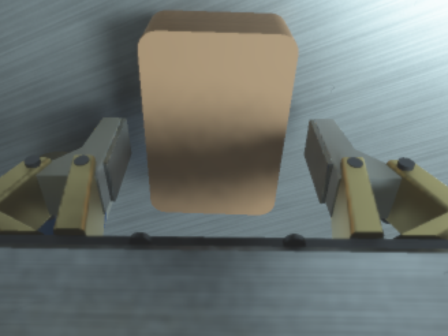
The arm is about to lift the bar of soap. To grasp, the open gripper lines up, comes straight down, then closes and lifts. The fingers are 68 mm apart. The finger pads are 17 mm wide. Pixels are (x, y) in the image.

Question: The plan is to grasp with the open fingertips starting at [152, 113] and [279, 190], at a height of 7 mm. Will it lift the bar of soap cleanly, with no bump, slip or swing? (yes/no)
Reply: no
